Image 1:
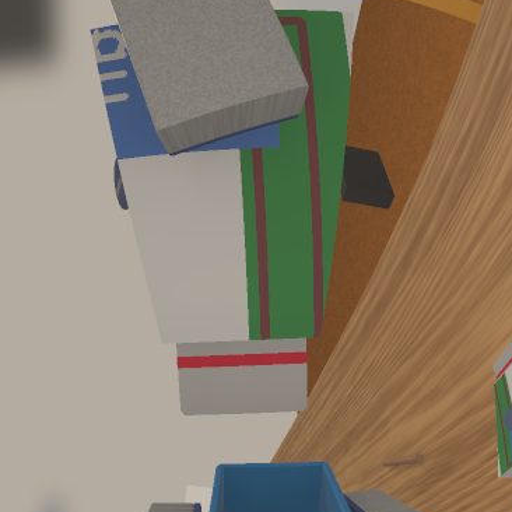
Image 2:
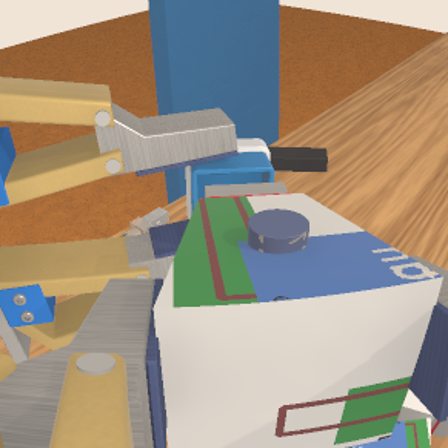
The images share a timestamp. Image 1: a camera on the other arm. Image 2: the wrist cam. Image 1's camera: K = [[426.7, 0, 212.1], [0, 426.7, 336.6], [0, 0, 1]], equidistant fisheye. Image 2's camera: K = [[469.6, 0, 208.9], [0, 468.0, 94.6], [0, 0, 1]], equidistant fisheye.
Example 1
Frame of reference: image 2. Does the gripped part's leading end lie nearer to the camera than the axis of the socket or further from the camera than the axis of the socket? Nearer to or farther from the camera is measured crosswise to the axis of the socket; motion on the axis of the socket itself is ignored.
Nearer

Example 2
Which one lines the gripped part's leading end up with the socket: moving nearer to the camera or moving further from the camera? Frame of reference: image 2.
Further

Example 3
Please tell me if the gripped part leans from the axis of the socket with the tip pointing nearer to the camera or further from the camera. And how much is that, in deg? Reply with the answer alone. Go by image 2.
2° further

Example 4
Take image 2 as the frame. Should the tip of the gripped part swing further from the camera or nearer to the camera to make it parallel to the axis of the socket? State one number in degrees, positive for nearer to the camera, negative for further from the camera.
2

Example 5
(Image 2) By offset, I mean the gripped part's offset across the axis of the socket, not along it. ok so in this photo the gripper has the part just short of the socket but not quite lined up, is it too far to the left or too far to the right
too far to the right
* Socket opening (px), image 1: (276, 487)
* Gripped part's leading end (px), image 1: (243, 398)
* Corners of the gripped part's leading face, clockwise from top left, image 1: (196, 387), (290, 384), (303, 410), (184, 415)
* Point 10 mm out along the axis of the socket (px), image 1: (278, 441)
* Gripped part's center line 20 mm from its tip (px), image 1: (239, 292)
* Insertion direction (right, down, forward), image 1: [0.02, 0.99, 0.12]
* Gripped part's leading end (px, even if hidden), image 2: (243, 216)
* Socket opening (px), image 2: (233, 205)
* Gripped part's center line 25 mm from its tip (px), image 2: (258, 266)
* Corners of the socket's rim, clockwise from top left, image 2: (197, 175), (269, 172), (266, 233), (198, 237)
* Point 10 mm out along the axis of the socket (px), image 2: (237, 221)
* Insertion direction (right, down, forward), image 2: [-0.07, -0.25, 0.96]
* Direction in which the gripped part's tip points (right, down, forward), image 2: [-0.07, -0.23, 0.97]
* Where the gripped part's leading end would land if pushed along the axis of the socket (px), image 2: (234, 187)
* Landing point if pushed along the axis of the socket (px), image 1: (244, 487)

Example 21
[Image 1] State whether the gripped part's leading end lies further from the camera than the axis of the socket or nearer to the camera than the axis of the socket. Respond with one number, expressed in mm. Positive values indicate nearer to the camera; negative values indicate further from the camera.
-0.1
